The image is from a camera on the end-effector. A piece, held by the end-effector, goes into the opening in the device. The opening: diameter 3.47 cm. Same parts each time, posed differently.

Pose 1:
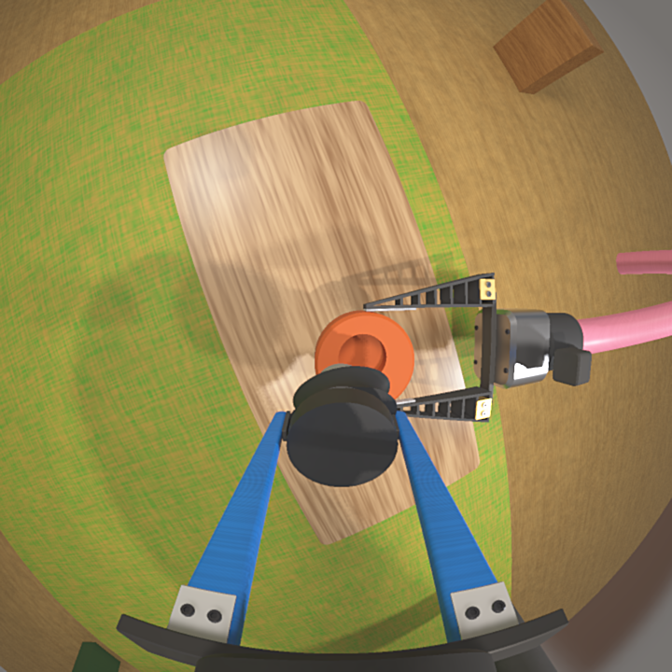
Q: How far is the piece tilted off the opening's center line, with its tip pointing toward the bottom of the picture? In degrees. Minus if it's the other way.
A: -12

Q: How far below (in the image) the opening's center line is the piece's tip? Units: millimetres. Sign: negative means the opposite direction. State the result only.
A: 9.4
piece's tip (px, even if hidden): (340, 385)
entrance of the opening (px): (362, 358)
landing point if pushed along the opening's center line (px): (336, 371)

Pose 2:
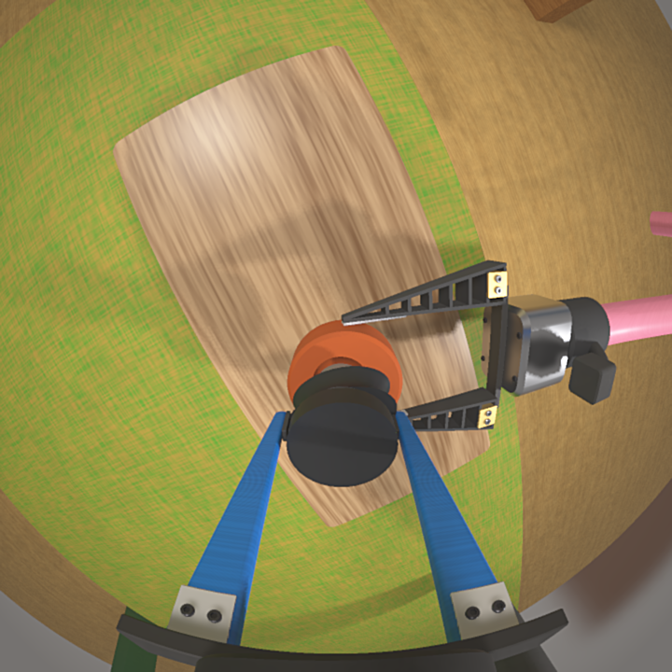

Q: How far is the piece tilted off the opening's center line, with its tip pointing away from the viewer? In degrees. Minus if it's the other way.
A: 0

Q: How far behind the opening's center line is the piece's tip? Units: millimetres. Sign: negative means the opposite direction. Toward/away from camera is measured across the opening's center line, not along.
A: 0.0
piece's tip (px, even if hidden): (340, 385)
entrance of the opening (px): (340, 382)
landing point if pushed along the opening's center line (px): (340, 382)

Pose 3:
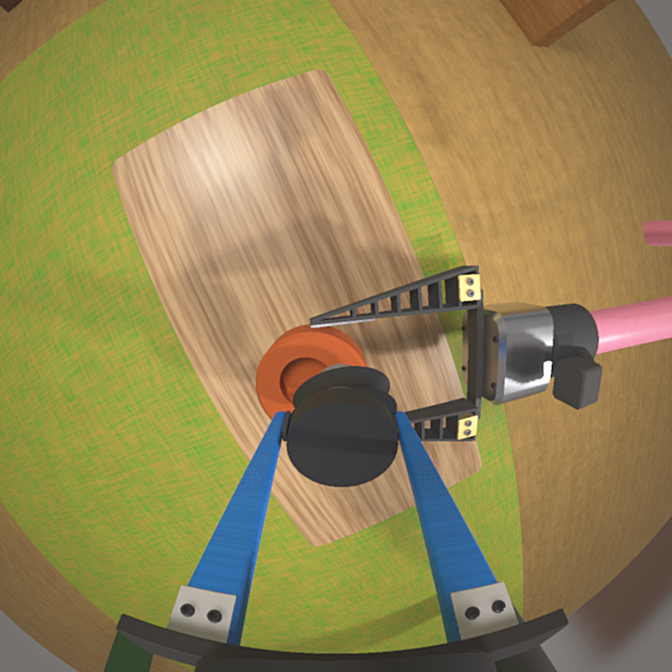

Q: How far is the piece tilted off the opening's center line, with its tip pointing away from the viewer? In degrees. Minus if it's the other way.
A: -6

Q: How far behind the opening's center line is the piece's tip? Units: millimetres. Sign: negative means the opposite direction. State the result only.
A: -3.9
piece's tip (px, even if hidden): (340, 385)
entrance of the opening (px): (306, 383)
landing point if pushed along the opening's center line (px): (340, 383)

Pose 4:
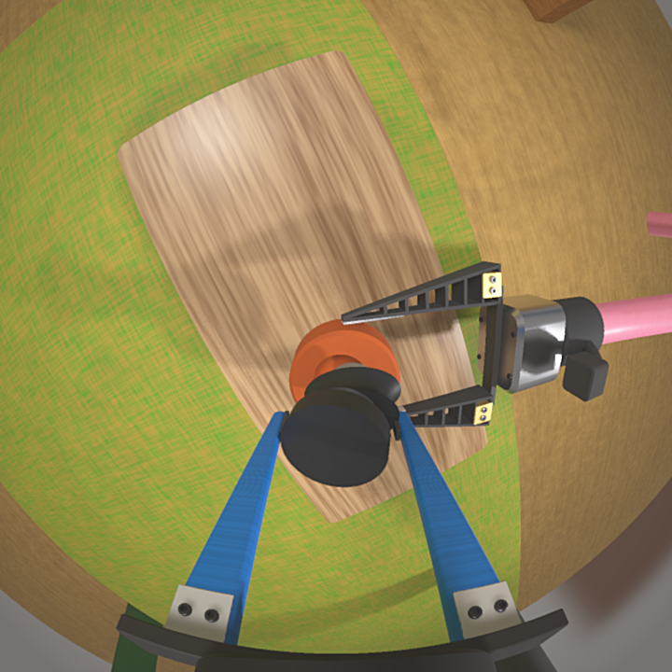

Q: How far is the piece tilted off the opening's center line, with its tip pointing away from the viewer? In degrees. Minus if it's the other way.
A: -1

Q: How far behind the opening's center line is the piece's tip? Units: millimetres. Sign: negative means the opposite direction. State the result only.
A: -2.6
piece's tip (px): (354, 384)
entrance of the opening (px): (340, 379)
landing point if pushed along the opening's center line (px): (353, 374)

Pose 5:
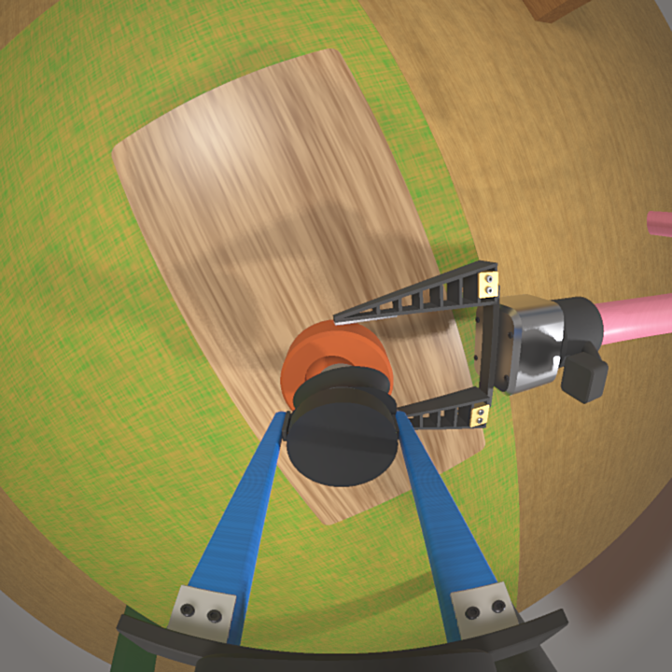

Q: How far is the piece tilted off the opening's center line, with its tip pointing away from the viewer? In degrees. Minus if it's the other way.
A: 0

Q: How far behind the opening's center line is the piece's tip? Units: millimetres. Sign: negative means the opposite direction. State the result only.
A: -1.0
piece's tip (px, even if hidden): (340, 385)
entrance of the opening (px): (332, 380)
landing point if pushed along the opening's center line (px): (340, 379)

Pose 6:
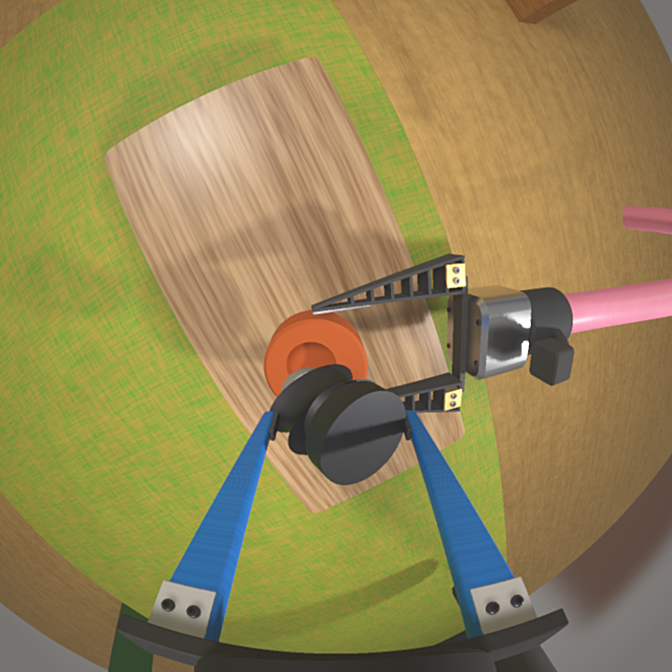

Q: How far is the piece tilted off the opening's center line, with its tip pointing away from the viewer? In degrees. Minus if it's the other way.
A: 6

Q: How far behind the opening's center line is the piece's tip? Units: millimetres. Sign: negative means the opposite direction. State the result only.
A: 1.6
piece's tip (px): (302, 390)
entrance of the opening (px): (311, 365)
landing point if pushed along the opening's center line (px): (305, 367)

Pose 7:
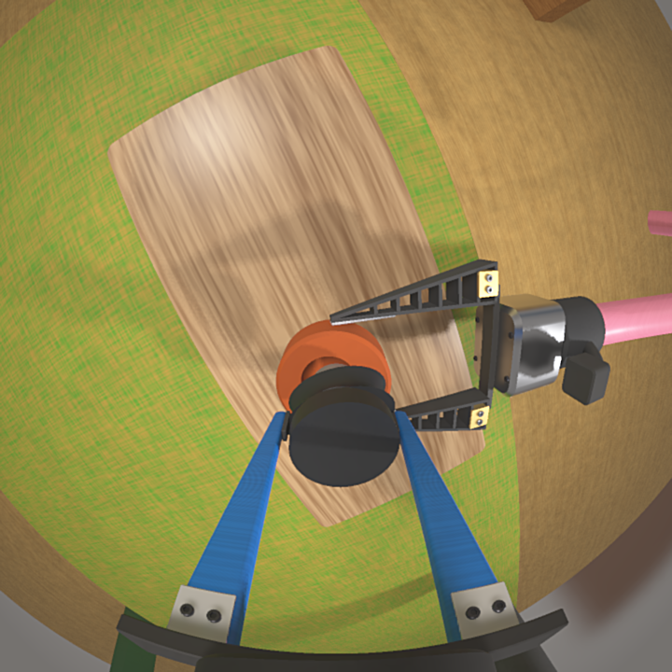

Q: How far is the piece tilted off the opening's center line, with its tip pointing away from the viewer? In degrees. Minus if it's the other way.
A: 0

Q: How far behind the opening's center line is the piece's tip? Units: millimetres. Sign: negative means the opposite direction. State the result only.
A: 0.1
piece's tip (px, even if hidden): (335, 385)
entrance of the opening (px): (328, 381)
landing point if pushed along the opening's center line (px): (335, 382)

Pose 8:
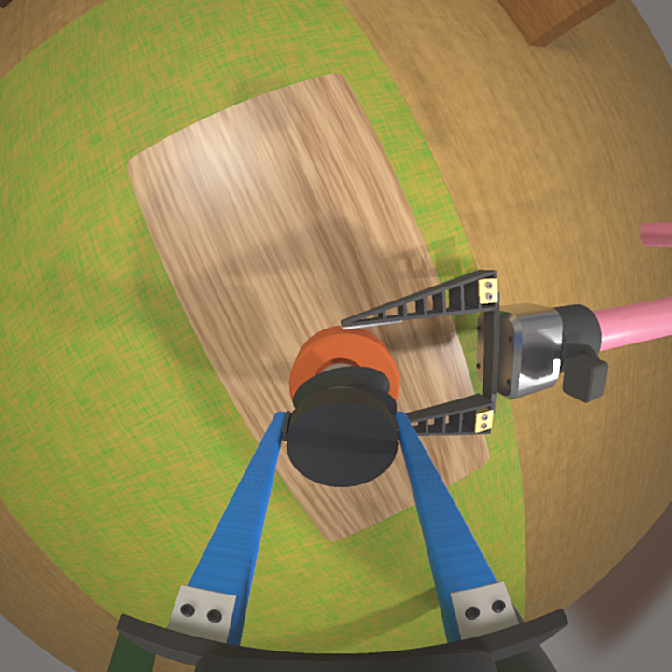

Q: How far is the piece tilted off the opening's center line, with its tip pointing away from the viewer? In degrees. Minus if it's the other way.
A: -5

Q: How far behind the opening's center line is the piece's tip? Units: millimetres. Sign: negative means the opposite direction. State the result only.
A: -3.8
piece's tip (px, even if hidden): (340, 385)
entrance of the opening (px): (340, 383)
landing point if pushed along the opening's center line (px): (340, 377)
